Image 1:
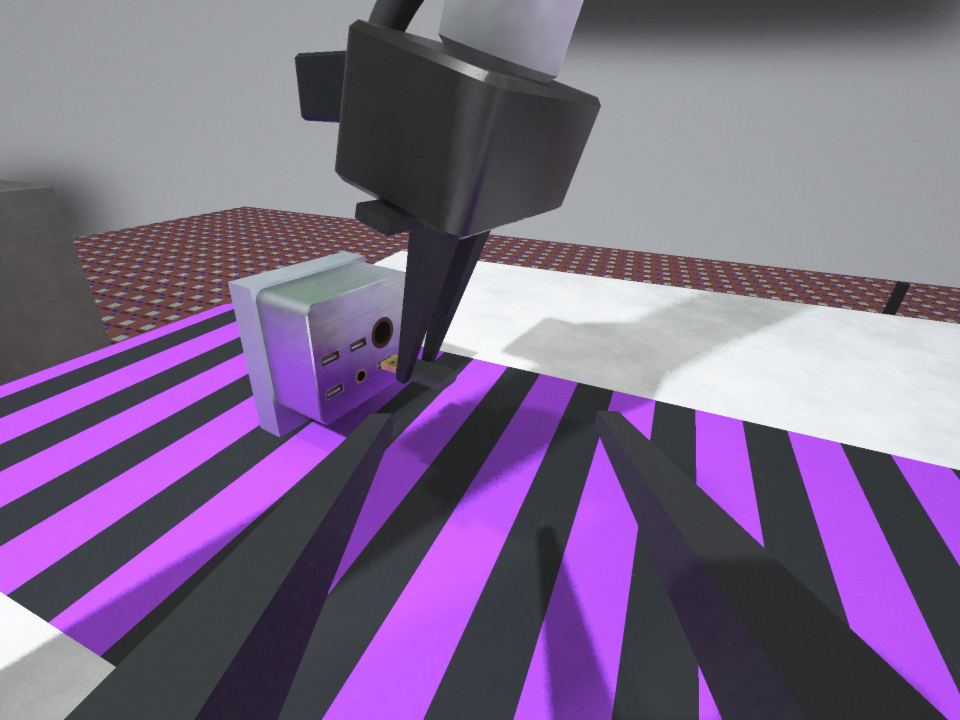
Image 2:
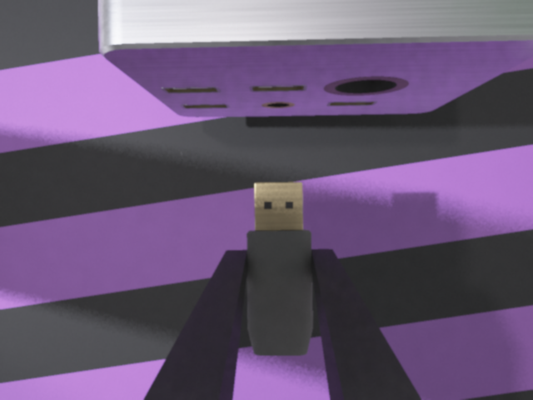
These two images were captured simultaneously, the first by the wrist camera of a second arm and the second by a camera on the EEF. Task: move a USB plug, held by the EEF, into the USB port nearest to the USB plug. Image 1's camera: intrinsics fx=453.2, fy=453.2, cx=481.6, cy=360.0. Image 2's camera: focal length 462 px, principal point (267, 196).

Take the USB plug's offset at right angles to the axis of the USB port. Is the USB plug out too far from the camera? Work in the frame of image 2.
Yes

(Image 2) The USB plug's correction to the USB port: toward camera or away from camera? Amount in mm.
Toward camera, 4.1 mm.

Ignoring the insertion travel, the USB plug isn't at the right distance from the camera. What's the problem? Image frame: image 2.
It's too far from the camera.

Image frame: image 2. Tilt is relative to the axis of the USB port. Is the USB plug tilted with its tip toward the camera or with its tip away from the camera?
It's tilted 2° with its tip away from the camera.

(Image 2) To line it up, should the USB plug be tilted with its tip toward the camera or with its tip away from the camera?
Tilt it 2° with its tip toward the camera.

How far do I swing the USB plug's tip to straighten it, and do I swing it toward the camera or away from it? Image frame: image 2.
2°, toward the camera
